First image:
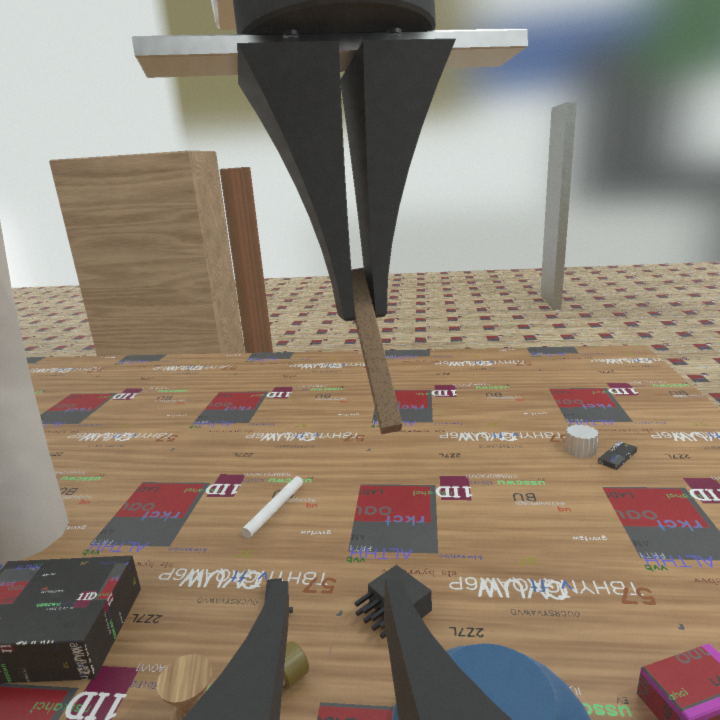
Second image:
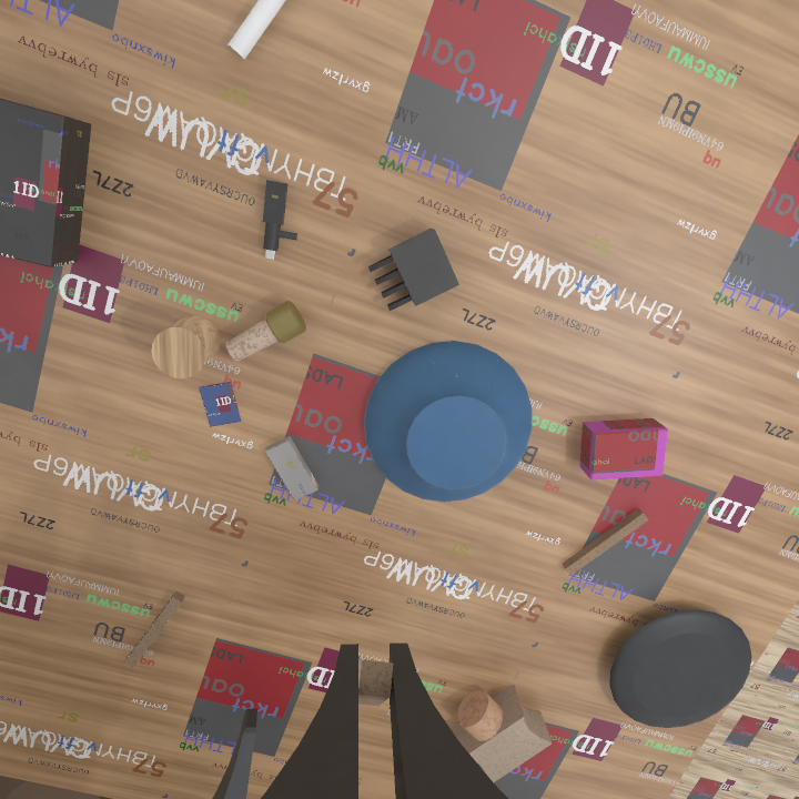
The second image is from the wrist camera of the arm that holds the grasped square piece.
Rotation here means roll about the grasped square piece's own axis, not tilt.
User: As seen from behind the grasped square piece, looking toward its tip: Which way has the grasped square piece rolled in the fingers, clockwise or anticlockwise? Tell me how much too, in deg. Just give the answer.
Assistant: 7° clockwise
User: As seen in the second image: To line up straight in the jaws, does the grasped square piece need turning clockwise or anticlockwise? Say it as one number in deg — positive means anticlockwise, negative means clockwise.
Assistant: 7
